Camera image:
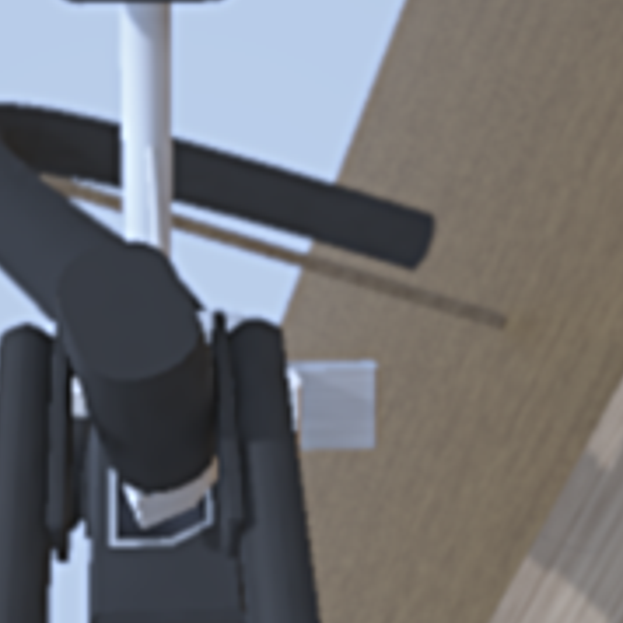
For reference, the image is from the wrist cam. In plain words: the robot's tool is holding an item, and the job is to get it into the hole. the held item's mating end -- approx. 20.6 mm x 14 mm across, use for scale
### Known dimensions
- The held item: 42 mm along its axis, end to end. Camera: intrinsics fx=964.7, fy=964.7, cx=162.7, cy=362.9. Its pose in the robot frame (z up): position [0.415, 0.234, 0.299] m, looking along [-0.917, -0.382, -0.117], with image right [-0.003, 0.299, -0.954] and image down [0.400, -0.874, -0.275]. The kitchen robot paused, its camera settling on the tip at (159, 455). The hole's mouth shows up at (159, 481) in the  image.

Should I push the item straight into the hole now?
No. Tilt the item's tail end 5° right and 8° away from the camera, pivoting on its tip. Twist it 20° clockwise, as seen from its tail end. Then guide it straight in.
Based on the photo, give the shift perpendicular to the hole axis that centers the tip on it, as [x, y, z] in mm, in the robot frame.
[0.1, -0.1, 0.0]
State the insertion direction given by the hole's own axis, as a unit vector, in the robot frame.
[-0.47, -0.84, -0.26]
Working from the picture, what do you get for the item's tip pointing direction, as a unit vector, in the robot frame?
[-0.58, -0.75, -0.33]
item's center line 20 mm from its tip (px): (146, 393)
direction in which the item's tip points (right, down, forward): [0.09, 0.51, 0.85]
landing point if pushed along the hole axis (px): (159, 480)
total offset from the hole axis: 0.2 mm
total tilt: 9°
